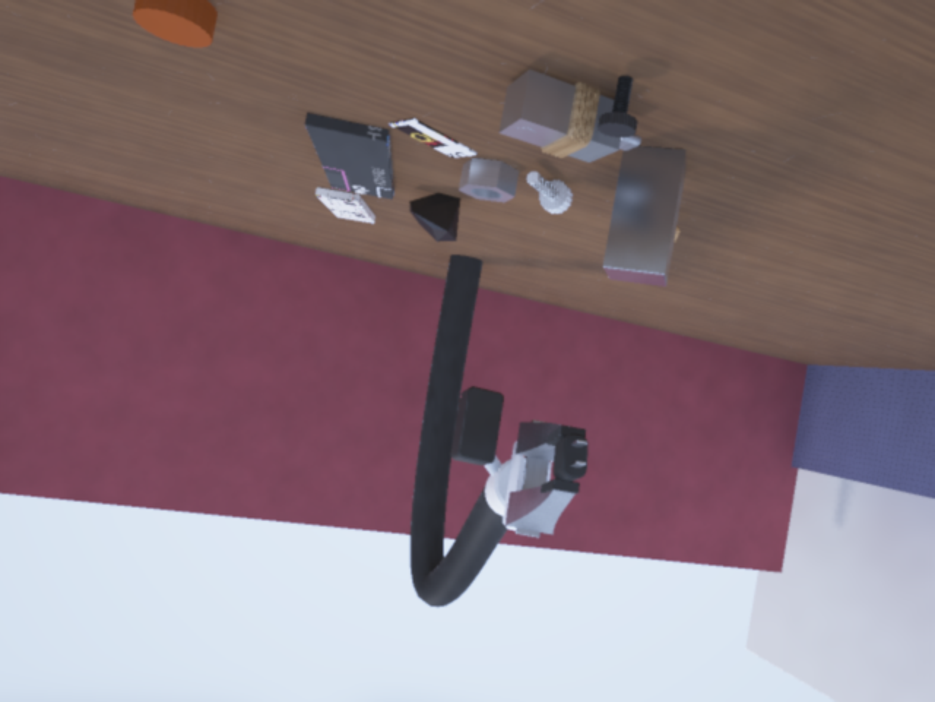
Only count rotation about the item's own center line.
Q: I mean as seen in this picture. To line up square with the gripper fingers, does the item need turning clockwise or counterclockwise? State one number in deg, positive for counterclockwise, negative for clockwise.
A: -4
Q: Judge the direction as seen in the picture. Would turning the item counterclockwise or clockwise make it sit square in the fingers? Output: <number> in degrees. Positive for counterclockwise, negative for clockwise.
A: -4
